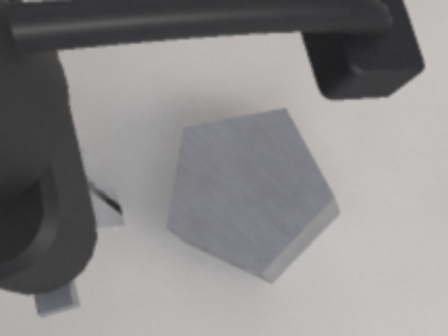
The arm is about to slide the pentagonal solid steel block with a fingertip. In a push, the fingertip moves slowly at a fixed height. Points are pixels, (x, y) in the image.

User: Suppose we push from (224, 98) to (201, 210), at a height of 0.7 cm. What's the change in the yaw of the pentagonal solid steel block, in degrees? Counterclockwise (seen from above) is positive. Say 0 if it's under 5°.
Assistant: 48

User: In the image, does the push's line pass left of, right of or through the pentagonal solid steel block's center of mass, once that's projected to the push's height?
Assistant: Left of it

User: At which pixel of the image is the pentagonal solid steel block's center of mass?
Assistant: (252, 195)

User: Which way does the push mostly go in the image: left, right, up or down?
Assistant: down
